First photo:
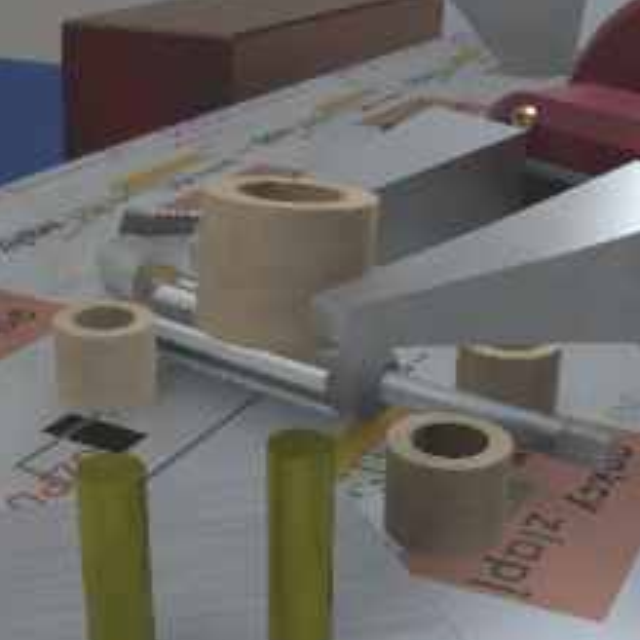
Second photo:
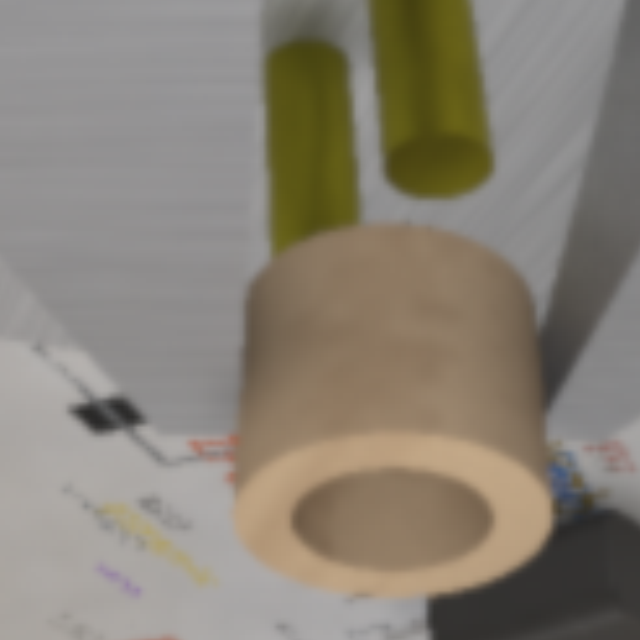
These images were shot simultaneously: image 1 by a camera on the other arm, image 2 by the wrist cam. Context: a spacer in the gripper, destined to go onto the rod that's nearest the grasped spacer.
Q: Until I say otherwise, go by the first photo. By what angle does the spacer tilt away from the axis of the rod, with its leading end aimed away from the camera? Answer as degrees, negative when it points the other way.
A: -6

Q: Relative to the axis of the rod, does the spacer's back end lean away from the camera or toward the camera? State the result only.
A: away

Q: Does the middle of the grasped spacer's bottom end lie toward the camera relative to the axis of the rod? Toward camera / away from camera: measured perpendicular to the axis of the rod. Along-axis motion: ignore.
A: no

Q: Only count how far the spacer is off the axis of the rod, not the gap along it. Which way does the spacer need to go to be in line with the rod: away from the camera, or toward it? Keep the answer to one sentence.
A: It needs to go toward the camera.

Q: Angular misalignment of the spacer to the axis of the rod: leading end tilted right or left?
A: left

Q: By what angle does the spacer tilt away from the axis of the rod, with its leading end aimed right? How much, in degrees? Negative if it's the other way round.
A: -3

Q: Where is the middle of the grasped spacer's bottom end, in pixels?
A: (280, 327)

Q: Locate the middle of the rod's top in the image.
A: (301, 443)

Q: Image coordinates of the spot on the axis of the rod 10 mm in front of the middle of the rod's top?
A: (302, 374)

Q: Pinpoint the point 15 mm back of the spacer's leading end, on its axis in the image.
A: (289, 215)

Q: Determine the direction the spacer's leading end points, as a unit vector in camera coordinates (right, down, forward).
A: [-0.09, 0.97, 0.22]

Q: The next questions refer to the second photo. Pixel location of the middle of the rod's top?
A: (438, 167)

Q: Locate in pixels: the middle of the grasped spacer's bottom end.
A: (388, 318)

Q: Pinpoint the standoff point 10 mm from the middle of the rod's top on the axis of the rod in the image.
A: (449, 269)

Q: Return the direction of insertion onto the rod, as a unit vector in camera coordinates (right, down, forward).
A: [0.02, -0.95, 0.32]

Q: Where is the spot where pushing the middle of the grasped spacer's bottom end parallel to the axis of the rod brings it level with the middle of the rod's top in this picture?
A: (376, 163)

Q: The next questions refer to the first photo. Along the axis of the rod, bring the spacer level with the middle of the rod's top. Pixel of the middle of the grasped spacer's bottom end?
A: (279, 428)
